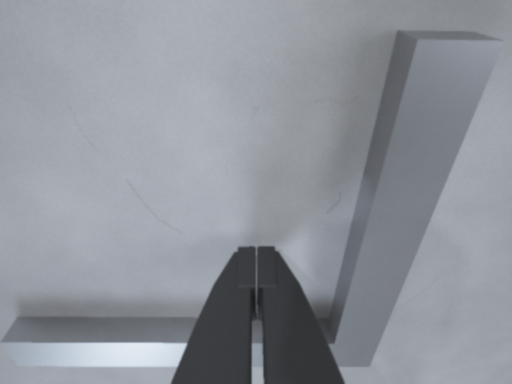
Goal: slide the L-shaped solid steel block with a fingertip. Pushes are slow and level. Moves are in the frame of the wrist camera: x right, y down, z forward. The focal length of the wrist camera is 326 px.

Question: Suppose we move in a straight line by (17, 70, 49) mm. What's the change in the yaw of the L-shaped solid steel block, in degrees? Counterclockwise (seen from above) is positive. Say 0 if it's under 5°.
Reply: 0

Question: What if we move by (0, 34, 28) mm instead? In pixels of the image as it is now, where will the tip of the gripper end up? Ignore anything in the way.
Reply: (256, 325)

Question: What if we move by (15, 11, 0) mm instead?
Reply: (296, 292)
